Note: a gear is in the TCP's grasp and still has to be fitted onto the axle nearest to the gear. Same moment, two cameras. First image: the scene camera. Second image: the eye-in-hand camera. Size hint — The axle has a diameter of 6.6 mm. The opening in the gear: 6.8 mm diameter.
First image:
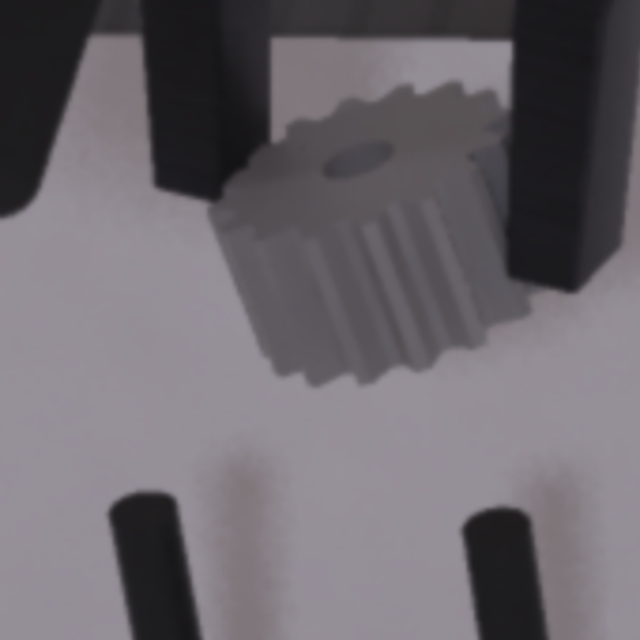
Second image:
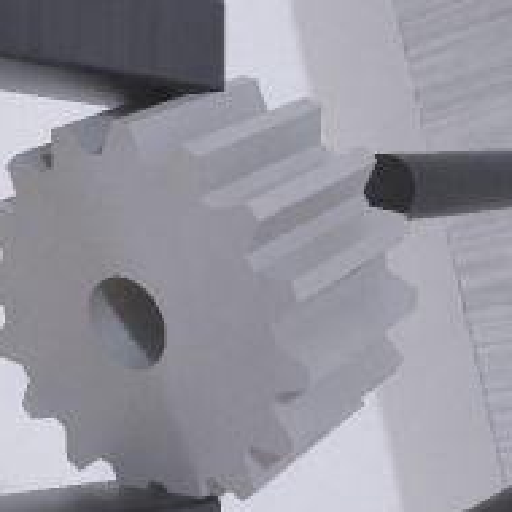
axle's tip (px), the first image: (496, 526)
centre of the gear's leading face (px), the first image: (412, 304)
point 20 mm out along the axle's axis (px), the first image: (469, 346)
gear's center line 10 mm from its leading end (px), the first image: (376, 209)
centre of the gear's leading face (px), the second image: (246, 257)
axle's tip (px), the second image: (382, 188)
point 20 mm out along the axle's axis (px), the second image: (263, 197)
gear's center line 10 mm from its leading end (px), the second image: (170, 299)
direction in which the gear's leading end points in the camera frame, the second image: [0.64, -0.30, 0.71]
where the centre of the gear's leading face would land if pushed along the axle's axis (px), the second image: (395, 237)
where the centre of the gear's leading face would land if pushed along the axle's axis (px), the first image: (447, 526)
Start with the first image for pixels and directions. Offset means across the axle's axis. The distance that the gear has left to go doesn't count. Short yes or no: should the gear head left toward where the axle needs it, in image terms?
No
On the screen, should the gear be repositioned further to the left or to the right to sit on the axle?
It should be repositioned further to the right.
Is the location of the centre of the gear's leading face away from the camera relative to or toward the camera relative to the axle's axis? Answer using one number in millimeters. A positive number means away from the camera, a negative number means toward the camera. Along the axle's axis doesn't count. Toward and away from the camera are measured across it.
1.4
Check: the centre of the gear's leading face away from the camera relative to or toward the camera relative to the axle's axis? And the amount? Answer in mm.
away, 1.4 mm
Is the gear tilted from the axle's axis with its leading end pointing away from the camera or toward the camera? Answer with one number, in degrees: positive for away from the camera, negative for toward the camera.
-7
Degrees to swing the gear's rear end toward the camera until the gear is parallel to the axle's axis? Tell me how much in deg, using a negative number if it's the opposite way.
7
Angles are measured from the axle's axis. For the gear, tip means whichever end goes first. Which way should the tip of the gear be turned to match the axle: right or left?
Left
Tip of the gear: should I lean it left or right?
Left.
